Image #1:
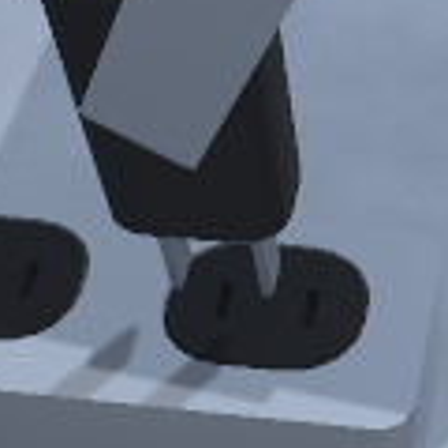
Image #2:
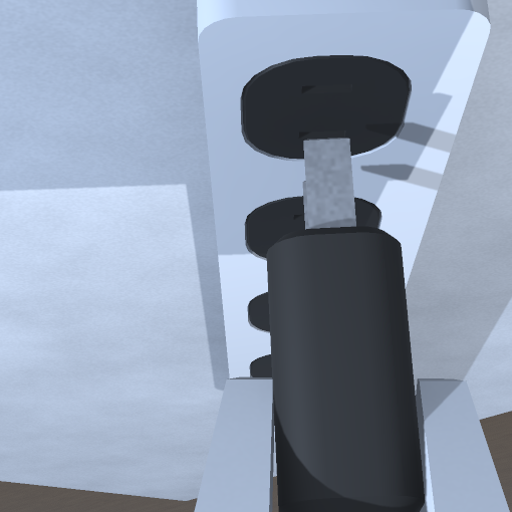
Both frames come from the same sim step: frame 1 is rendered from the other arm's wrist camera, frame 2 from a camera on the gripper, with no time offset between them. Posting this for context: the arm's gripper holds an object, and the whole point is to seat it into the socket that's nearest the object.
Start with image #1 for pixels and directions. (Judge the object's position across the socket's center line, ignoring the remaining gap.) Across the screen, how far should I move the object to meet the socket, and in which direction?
4.6 mm to the right
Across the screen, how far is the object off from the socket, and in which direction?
4.6 mm to the left
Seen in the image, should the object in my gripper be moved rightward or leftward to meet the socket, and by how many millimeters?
Rightward, 4.6 mm
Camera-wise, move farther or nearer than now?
Nearer
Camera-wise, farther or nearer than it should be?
Farther
